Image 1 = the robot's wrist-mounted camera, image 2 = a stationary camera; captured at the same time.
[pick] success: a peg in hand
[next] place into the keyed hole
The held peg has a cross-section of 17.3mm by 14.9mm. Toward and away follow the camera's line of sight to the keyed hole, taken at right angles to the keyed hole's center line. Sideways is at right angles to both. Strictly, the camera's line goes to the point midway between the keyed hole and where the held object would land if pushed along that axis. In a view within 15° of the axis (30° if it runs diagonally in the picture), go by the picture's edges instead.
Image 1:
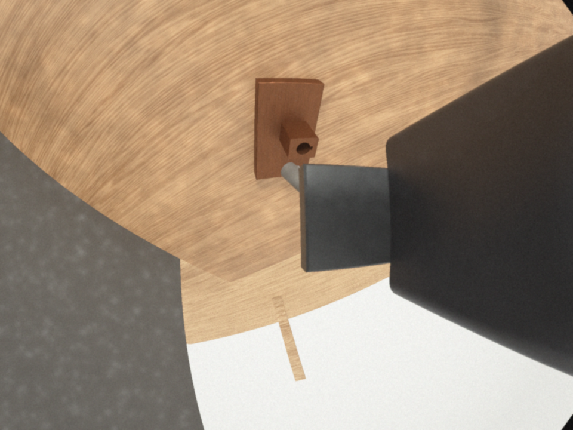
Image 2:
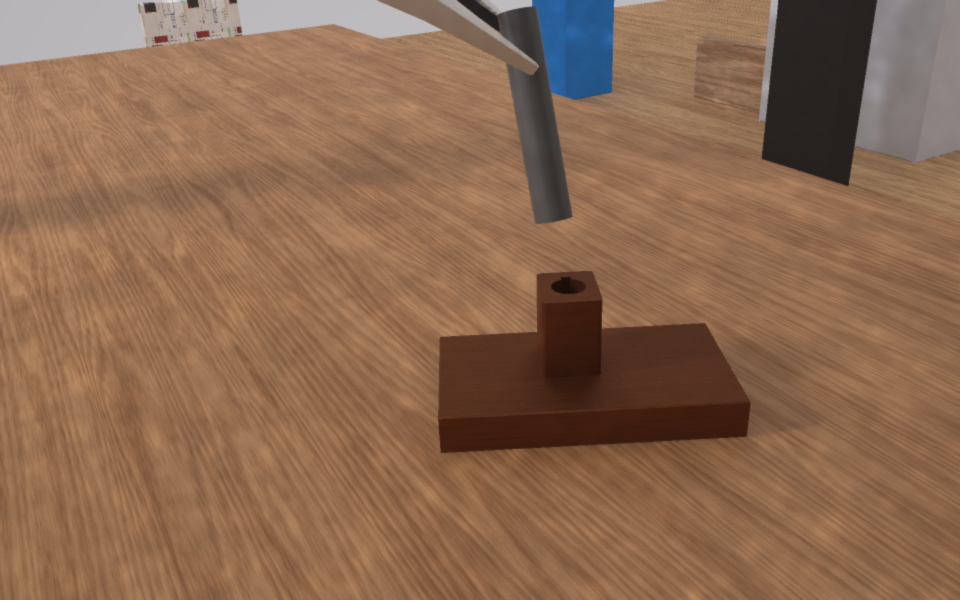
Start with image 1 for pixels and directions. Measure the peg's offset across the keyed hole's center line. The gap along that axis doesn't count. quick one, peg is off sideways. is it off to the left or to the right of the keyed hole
to the left

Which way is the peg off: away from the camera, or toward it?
toward

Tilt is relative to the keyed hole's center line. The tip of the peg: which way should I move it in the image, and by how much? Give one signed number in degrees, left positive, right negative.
-18°
